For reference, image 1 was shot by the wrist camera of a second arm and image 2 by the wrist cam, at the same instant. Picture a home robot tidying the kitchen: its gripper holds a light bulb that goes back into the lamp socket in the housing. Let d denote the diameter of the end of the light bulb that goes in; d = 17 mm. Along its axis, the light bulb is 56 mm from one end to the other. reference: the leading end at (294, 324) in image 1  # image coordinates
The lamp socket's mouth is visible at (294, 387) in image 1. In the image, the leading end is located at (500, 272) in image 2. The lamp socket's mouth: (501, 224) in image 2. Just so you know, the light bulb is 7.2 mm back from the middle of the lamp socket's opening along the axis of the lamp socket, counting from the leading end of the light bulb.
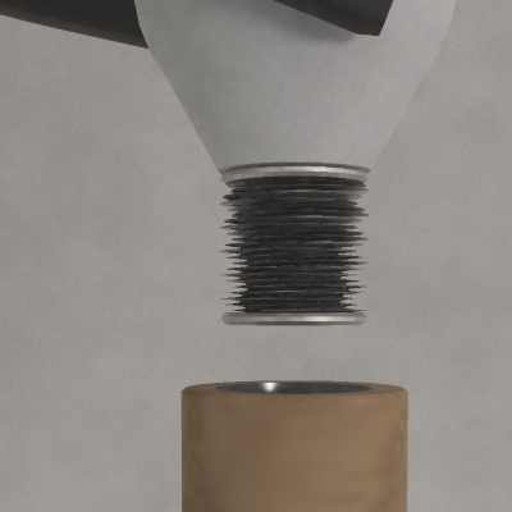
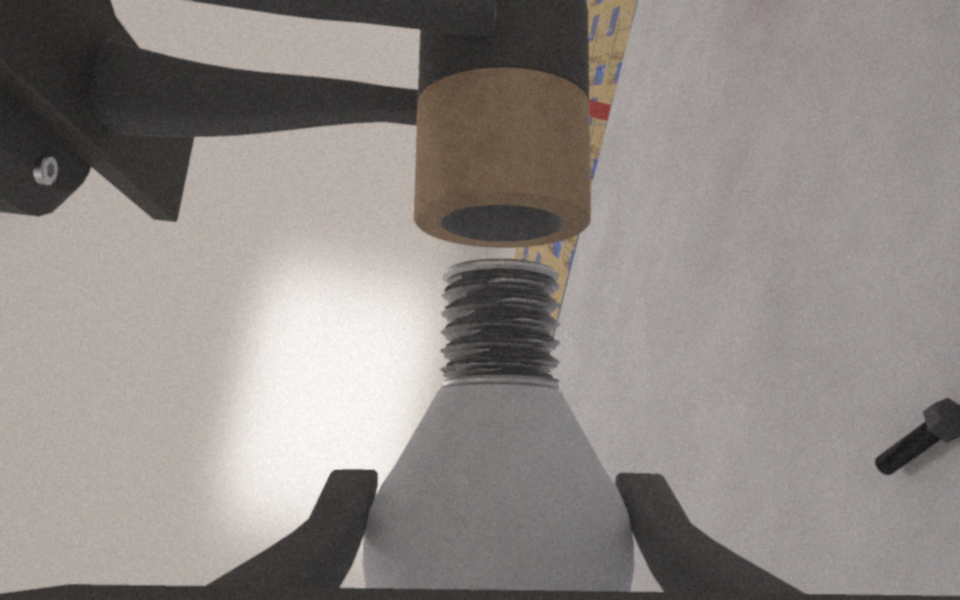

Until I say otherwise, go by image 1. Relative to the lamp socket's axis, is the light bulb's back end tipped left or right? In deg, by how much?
0°

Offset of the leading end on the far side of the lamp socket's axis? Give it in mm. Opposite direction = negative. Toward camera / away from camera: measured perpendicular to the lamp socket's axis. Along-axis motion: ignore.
-0.1
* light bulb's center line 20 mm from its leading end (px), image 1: (294, 144)
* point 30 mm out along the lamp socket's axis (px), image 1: (294, 118)
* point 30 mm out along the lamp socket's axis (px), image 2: (499, 434)
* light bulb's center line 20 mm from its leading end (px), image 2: (499, 413)
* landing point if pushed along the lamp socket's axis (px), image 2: (501, 224)
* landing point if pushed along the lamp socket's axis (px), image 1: (294, 387)
